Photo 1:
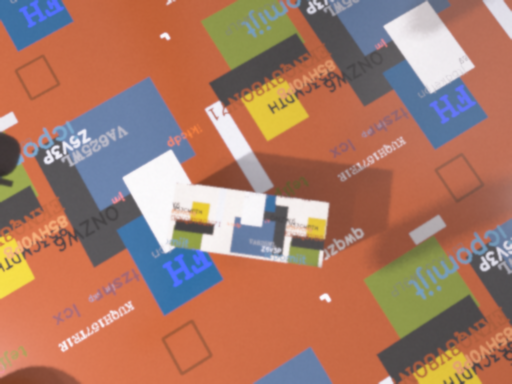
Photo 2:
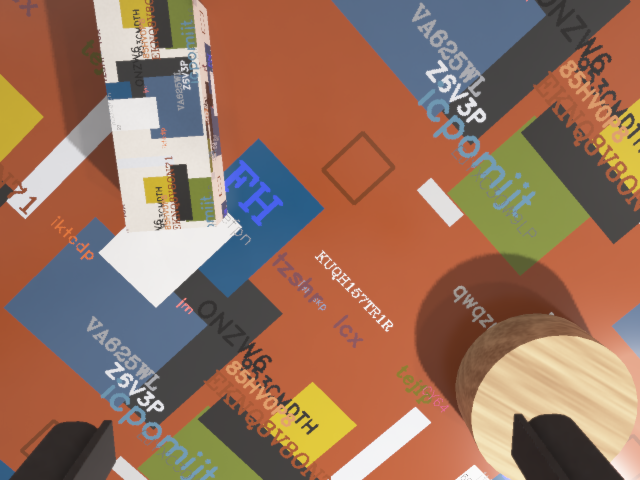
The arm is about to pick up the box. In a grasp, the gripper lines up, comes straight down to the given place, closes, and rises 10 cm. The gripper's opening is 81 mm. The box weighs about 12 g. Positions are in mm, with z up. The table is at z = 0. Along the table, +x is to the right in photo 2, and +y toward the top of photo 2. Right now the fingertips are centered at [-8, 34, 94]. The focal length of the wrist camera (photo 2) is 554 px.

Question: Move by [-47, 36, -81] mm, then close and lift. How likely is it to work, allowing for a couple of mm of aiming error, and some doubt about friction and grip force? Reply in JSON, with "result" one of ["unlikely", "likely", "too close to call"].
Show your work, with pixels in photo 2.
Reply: Open fingertips: [48, 204] and [293, 201]
Their height above the table: 13 mm
Way in: clear.
The fingers overlap it by 11 mm from their tips.
Width at the pads: 27 mm
Once gripped, the pads press on it head-on.
Weight: about 12 g
Center of mass: [167, 118], 28 mm horizontally from the middle of where it's gripped
The pads can hold that.
Answer: {"result": "likely"}
